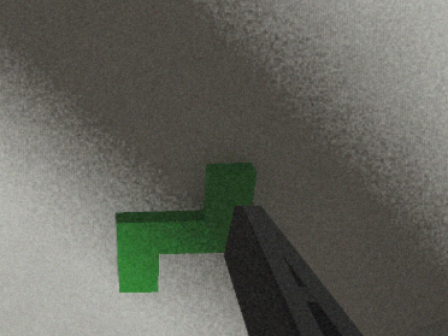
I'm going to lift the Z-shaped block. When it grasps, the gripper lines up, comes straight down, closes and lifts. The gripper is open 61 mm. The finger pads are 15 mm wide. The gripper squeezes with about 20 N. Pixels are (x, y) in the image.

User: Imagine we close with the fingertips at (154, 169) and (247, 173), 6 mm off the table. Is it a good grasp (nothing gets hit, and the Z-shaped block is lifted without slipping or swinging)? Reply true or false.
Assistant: false
